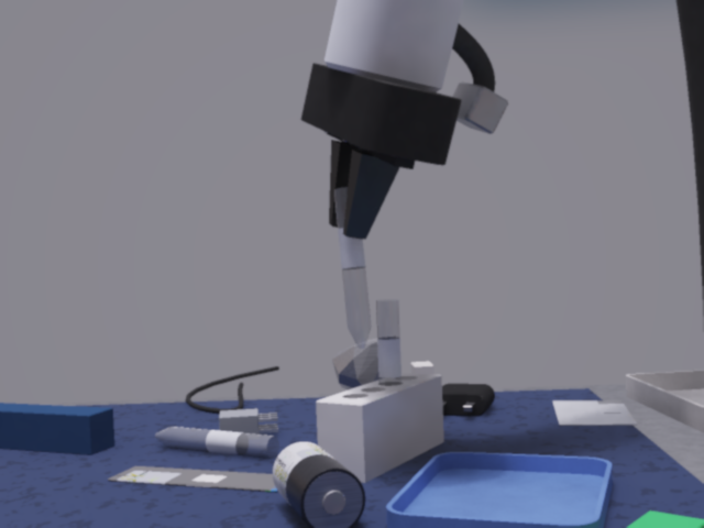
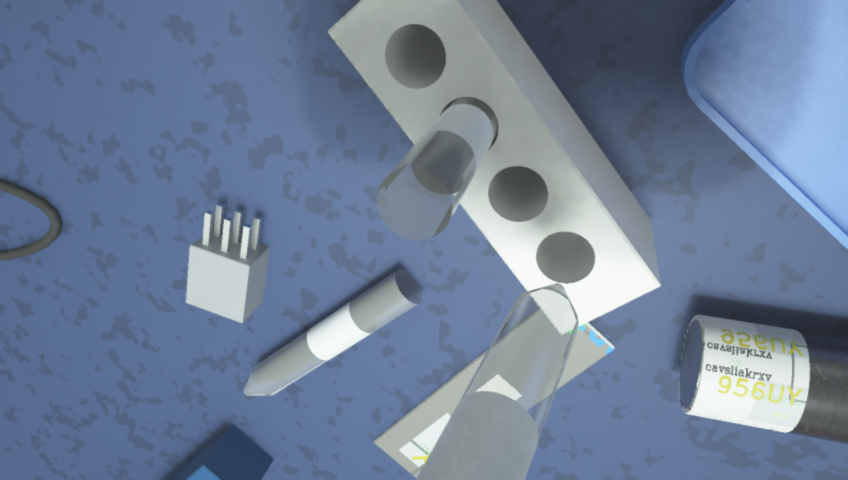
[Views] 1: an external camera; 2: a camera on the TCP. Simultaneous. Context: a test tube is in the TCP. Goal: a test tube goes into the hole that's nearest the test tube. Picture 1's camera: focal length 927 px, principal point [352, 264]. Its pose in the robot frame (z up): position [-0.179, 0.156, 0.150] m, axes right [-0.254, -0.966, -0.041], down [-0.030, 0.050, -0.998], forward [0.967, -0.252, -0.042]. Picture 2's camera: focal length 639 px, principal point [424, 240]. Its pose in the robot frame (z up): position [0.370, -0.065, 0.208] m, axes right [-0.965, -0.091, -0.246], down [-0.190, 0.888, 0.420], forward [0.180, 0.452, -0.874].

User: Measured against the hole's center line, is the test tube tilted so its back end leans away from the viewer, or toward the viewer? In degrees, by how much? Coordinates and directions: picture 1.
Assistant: 8° away

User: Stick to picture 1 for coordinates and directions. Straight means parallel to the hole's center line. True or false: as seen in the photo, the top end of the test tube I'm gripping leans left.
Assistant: True

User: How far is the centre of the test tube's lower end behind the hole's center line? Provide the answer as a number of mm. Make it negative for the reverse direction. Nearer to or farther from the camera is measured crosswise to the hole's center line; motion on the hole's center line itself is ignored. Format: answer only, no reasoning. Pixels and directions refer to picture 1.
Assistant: 2.7
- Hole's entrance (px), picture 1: [355, 396]
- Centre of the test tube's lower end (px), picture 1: [361, 348]
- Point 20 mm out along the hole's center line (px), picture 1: [354, 363]
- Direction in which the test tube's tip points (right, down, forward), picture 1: [0.10, 0.99, -0.09]
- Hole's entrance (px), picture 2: [565, 258]
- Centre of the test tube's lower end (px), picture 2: [557, 290]
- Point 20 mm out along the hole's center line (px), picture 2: [560, 293]
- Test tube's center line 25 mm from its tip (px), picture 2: [531, 348]
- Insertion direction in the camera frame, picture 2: [0.25, -0.42, 0.87]
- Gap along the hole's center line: 28.5 mm
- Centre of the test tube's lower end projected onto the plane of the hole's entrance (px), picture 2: [564, 239]
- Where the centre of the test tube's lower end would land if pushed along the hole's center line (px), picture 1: [363, 394]

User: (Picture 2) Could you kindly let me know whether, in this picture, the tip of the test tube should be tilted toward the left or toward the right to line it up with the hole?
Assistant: The tip should be tilted toward the left.
